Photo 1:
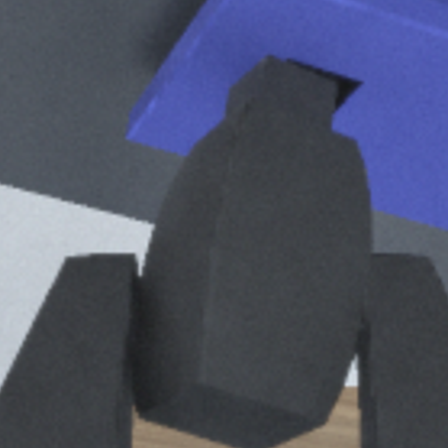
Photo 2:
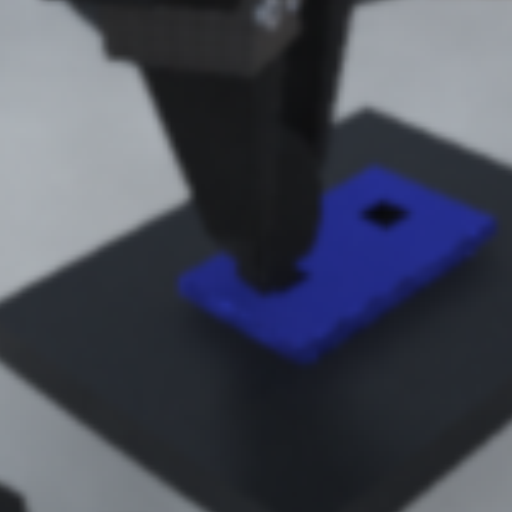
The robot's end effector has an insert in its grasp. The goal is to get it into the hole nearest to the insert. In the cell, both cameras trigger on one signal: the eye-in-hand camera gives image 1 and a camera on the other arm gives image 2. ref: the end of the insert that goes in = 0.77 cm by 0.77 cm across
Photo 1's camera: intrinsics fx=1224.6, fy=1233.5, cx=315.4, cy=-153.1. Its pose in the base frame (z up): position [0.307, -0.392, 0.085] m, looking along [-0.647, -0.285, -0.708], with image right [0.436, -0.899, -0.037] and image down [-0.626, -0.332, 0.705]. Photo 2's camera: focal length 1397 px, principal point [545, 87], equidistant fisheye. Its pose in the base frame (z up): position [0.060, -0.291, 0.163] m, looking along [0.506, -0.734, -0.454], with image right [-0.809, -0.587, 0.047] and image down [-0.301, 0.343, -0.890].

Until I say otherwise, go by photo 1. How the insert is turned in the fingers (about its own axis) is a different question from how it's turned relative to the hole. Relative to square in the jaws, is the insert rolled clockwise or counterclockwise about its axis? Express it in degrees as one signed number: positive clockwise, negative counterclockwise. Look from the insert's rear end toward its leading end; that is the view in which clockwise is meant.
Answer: 27

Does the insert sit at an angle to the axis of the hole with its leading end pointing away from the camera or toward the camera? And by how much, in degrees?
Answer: 3° toward

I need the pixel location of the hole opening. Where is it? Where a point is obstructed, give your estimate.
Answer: [308, 91]

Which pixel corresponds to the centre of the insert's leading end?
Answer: [283, 83]

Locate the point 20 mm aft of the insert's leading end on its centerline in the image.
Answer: [250, 287]

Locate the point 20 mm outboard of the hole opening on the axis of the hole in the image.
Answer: [298, 288]

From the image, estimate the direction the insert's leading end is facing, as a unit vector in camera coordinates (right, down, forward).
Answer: [0.12, -0.74, 0.67]

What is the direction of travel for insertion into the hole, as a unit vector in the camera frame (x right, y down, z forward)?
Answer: [0.04, -0.71, 0.71]

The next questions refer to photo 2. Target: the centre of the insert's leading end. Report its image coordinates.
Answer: [266, 279]

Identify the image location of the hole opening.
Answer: [281, 276]

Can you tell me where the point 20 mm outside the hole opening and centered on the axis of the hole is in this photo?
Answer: [275, 182]

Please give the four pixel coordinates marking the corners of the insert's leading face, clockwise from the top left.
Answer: [236, 278], [268, 260], [296, 280], [263, 299]

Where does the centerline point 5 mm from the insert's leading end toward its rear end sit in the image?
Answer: [265, 258]

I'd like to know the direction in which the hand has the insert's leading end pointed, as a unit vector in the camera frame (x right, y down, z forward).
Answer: [-0.08, 0.84, 0.53]

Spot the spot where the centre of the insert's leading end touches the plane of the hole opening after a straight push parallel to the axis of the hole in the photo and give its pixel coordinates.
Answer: [266, 282]

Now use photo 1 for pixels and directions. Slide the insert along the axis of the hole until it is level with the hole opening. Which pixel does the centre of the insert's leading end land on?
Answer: [283, 78]

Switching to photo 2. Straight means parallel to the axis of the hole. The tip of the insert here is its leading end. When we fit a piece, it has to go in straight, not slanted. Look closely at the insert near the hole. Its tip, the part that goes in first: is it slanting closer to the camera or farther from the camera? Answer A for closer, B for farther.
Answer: B

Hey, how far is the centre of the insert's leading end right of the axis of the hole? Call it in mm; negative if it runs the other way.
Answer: -2.8

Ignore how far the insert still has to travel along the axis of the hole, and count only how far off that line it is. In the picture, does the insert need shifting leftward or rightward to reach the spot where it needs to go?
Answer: It needs shifting rightward.
